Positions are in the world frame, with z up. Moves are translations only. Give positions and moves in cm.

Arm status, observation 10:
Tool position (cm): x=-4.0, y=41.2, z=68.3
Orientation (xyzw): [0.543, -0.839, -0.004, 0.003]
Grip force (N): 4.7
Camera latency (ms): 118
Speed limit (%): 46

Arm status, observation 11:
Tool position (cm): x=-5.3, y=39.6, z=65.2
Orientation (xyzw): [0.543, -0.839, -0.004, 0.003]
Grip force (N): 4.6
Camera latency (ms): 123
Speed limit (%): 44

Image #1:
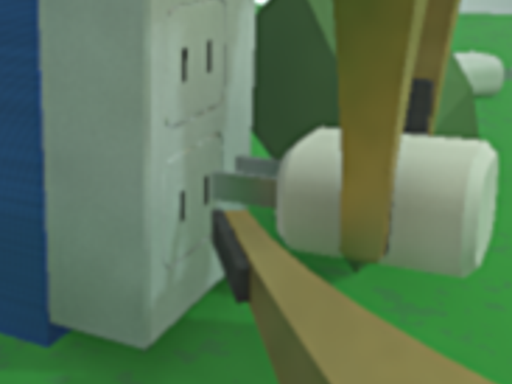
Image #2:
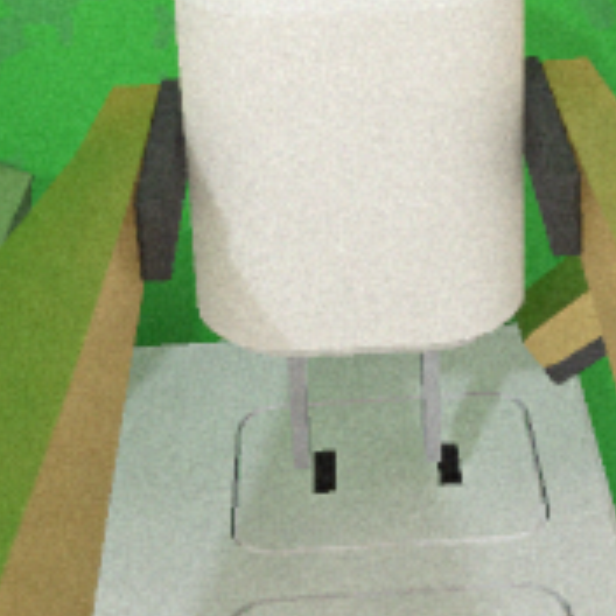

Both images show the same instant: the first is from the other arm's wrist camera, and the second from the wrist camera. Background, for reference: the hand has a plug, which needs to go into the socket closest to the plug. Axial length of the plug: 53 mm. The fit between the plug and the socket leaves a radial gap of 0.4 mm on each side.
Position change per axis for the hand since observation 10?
x=-1.3, y=-1.6, z=-3.1
